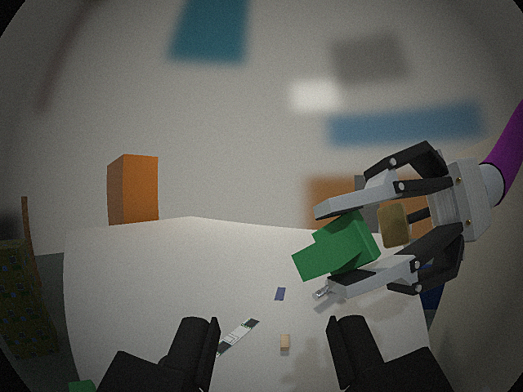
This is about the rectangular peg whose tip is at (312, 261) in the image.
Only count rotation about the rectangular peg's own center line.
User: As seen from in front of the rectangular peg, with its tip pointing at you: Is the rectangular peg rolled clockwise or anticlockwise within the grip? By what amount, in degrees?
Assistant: 16° anticlockwise
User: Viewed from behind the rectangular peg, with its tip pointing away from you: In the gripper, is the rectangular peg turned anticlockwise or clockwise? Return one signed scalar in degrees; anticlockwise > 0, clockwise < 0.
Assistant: -16
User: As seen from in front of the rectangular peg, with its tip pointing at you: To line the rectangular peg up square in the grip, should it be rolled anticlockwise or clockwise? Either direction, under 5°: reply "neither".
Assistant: clockwise
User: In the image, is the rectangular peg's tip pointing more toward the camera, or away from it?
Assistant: toward
